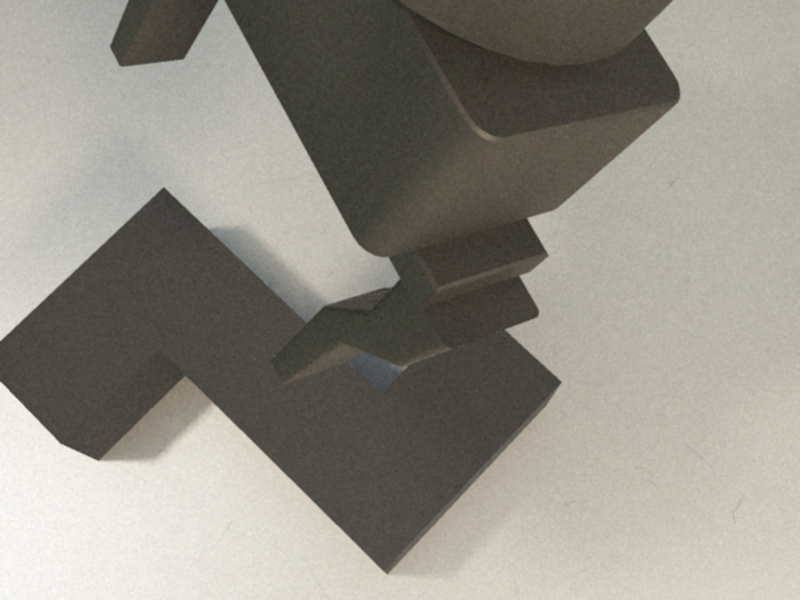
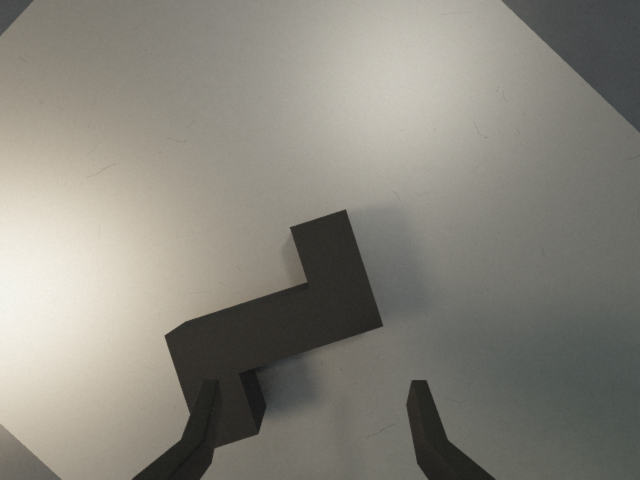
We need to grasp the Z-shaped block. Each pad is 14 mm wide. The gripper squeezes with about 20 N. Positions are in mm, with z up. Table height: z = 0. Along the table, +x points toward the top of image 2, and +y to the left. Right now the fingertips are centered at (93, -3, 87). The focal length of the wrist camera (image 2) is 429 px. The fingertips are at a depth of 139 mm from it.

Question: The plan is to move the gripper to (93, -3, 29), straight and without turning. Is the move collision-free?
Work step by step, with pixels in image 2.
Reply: Path of the gripper's tip: (315, 393) to (315, 346)
Height above the table: 87 mm to 29 mm
After 52 mm, a finger hits the Z-shaped block at (246, 360).
Answer: No.
